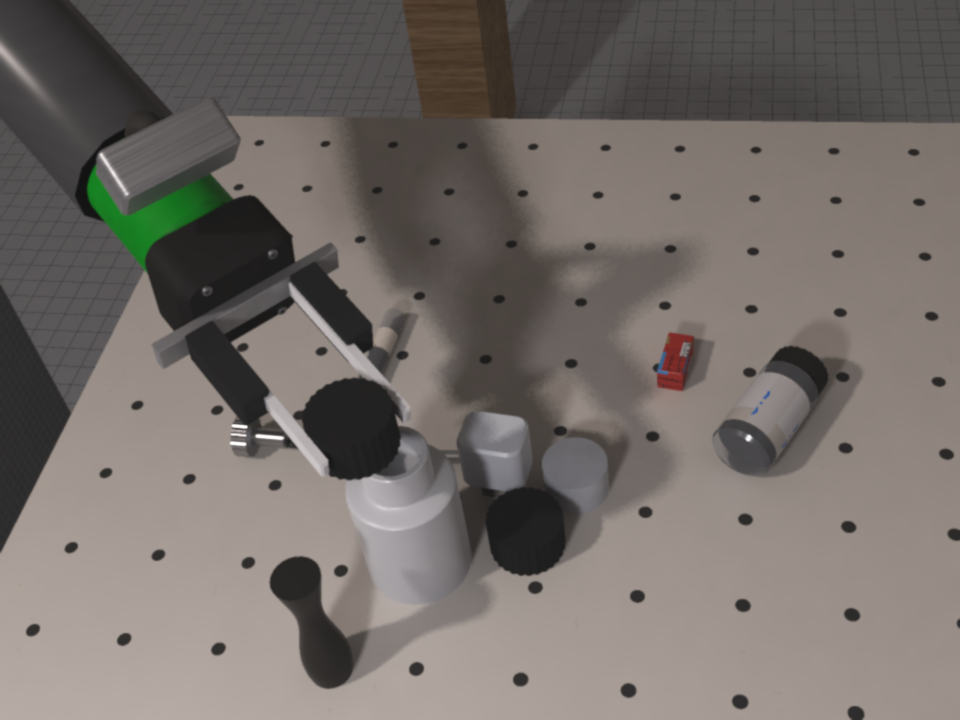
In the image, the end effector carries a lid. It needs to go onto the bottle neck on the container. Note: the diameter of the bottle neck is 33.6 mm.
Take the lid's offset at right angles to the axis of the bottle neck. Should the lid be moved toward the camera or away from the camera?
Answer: away from the camera

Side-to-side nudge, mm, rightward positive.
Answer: 14 mm

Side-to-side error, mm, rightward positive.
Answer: -14 mm
